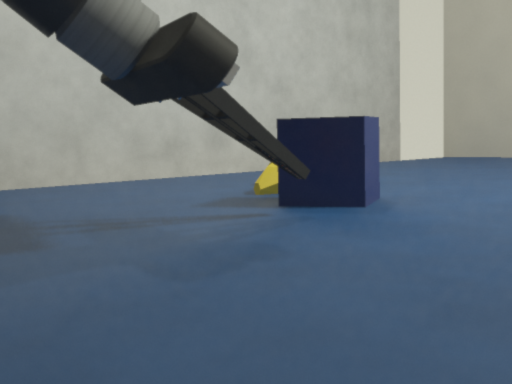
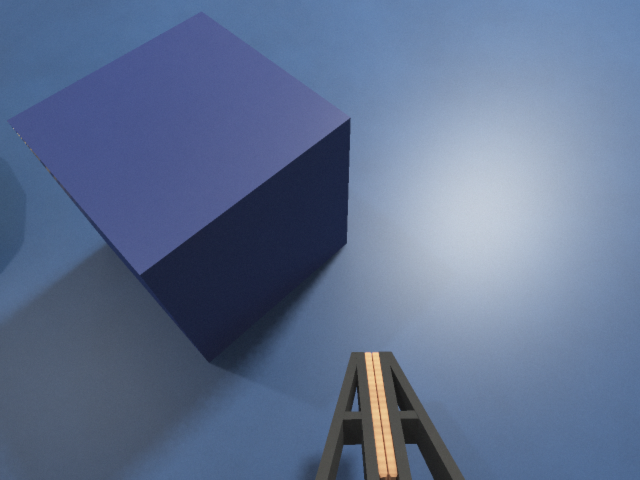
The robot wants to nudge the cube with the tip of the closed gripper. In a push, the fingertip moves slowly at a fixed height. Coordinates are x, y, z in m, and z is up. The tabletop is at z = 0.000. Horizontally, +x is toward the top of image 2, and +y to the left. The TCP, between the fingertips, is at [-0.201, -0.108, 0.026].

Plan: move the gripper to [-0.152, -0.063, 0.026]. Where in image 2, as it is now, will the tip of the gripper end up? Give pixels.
[225, 215]

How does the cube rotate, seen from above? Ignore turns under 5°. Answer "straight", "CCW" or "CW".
straight
